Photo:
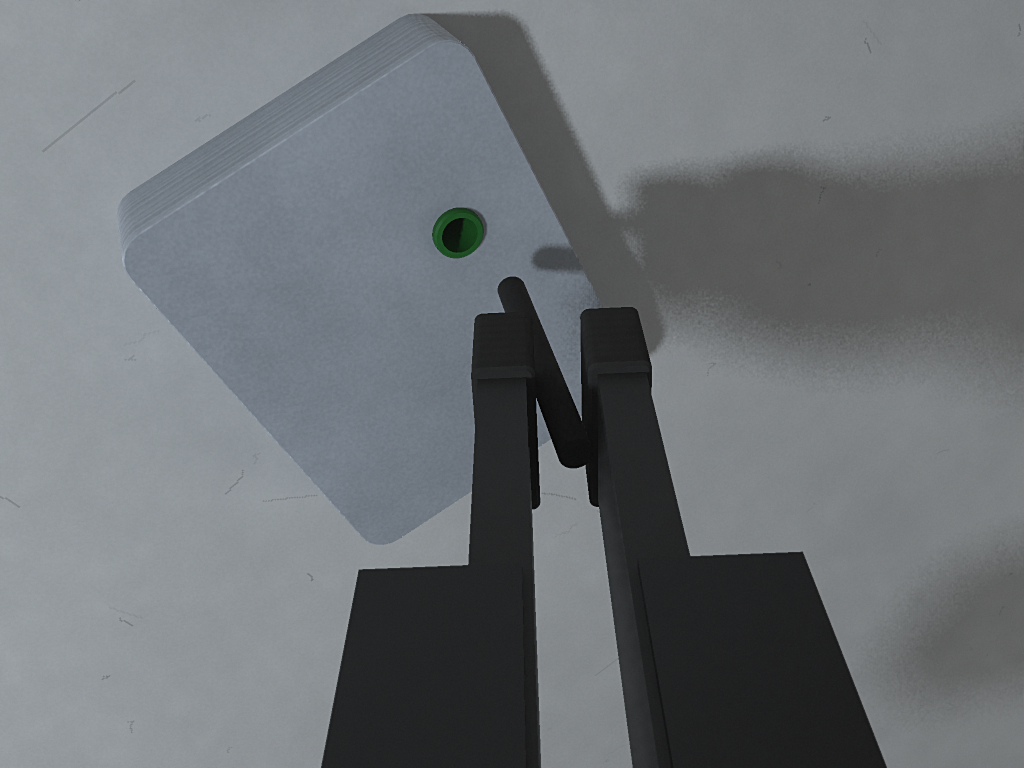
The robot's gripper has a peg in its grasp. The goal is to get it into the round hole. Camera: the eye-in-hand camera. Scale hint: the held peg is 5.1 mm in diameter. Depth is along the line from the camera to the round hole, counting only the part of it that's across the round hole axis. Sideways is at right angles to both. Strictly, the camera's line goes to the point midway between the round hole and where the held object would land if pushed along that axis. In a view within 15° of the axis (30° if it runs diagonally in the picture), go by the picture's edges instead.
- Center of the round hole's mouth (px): (459, 235)
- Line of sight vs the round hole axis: 30 degrees
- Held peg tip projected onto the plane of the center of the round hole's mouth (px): (489, 260)

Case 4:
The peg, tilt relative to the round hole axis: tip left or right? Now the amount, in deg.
9 degrees right

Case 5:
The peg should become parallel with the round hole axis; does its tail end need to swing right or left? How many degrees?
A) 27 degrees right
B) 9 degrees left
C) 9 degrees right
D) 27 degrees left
C

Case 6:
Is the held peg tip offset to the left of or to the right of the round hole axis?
Right

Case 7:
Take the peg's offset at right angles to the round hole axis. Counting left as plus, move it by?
1.3 mm

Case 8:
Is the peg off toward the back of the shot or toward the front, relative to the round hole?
Toward the back

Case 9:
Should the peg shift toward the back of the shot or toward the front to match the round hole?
Toward the front
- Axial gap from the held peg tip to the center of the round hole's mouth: 11.7 mm
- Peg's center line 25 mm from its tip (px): (538, 358)
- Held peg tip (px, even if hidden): (510, 287)
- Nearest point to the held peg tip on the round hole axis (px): (480, 261)
